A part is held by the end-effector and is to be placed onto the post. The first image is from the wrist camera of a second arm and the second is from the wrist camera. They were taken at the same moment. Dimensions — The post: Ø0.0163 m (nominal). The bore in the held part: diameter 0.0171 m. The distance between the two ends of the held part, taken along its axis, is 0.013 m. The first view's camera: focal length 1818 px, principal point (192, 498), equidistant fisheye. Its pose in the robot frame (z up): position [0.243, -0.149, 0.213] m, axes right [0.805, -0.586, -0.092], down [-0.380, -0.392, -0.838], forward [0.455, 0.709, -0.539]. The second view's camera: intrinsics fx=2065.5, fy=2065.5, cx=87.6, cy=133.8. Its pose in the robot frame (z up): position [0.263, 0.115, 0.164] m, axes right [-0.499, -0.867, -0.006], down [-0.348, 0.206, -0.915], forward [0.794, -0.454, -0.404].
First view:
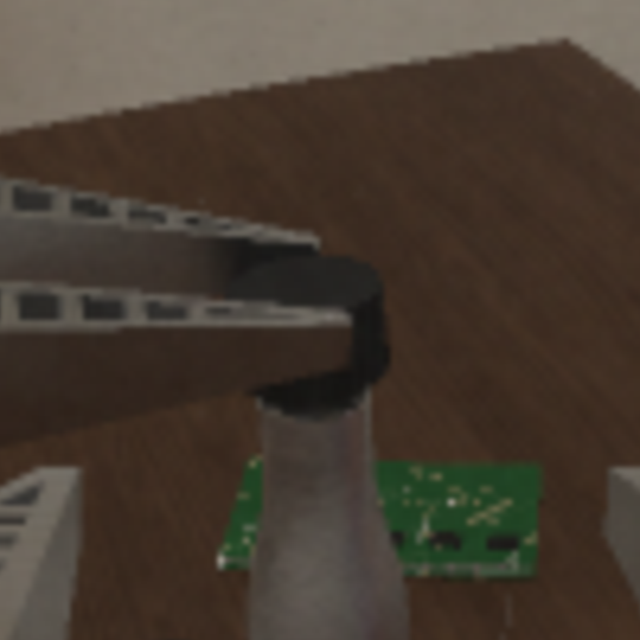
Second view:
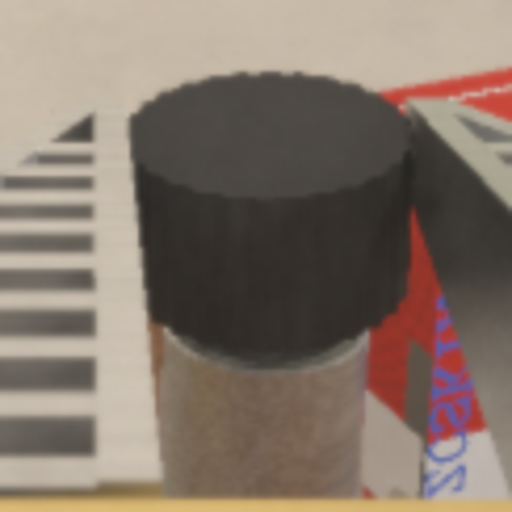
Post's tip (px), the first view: (313, 390)
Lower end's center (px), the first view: (313, 368)
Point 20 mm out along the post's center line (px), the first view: (304, 265)
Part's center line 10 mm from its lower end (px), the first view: (305, 305)
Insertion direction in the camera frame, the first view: [0.09, 0.84, 0.54]
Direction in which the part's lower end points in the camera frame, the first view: [0.14, 0.85, 0.51]
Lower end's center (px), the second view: (268, 278)
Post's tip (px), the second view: (266, 320)
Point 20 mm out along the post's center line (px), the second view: (273, 87)
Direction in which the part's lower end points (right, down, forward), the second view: [0.04, 0.90, 0.44]
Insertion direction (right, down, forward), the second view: [0.01, 0.91, 0.40]
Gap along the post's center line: 3.6 mm
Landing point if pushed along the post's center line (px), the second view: (266, 318)
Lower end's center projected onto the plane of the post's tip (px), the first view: (314, 390)

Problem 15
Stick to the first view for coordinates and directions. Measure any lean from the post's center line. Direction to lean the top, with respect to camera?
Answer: Toward the camera.

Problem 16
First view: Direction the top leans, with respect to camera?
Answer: Away from the camera.

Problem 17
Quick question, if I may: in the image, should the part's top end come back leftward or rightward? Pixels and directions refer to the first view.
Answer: It should come back 3° rightward.

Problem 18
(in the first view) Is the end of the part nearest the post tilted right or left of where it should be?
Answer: right
